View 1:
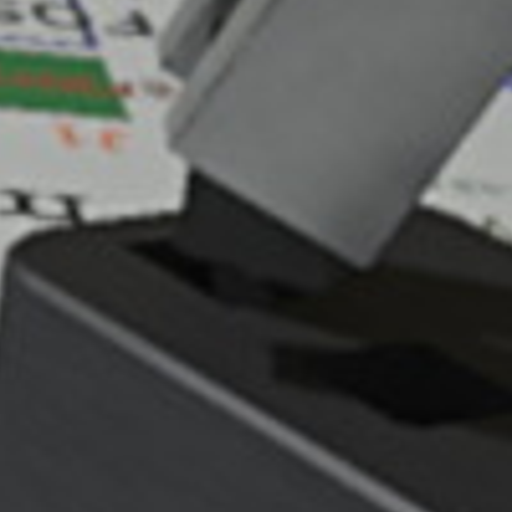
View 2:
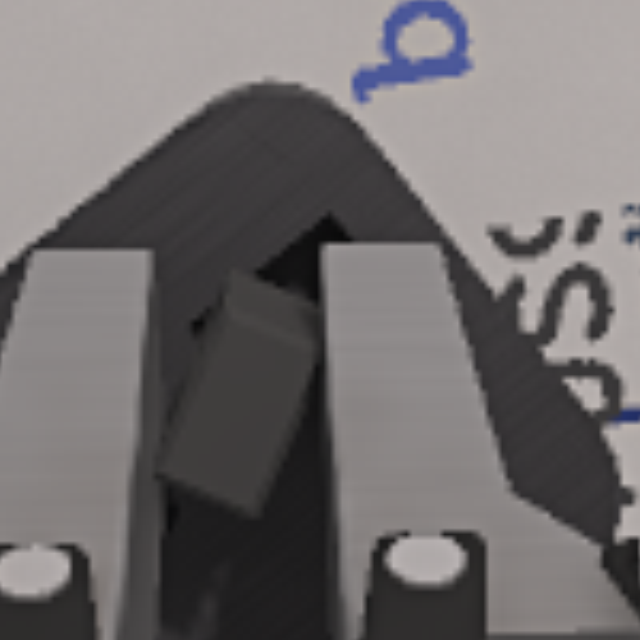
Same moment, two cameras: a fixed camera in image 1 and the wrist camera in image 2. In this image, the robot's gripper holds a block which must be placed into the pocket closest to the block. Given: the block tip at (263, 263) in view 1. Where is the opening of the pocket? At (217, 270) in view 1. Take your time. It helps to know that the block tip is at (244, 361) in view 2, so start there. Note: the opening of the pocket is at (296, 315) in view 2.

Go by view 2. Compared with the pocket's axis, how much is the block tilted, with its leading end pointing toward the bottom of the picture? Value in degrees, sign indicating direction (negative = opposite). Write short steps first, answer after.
Leading end at (244, 361)
20 mm back along its center line: (240, 406)
If it were straight, that would be at (240, 406)
The difference has a component of 0.0 px toward the top of the picture
At about 12.79 px/mm, that's 0.0 / 12.79 = 0.0 mm
Its rear end leans asin(0.0 / 20) = 0° that way
Answer: 0
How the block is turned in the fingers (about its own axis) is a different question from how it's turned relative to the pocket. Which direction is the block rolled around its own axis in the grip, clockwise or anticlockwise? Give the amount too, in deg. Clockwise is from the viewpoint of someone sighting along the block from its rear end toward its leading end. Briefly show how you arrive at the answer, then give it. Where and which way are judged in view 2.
Across its leading end, its midline runs from (205, 345) to (282, 378)
Square in the fingers, that would run from (202, 362) to (286, 360)
So it's rolled about 25° clockwise
Answer: 25° clockwise
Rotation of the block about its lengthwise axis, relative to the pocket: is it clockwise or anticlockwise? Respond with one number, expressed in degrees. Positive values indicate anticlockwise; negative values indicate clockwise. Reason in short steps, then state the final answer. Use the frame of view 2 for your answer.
Across its leading end, its midline runs from (205, 345) to (282, 378)
Matched to the pocket, that would run from (217, 329) to (270, 393)
So it's rolled about 27° anticlockwise
Answer: 27
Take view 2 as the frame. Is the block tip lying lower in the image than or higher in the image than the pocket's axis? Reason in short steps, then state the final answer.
Leading end at (244, 361), pocket at (296, 315)
Gap along the axis ≈ 3.0 mm
Pushed straight in, it lands at (244, 356)
Its miss has a component of 39.8 px toward the bottom of the picture
Scale that way ≈ 11.14 px/mm
Offset = 39.8 / 11.14 = 3.6 mm
Answer: lower
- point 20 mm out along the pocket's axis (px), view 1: (254, 64)
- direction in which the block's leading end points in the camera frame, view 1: [-0.14, 0.92, 0.36]
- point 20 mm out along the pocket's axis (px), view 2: (300, 353)
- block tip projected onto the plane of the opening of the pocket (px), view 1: (257, 293)
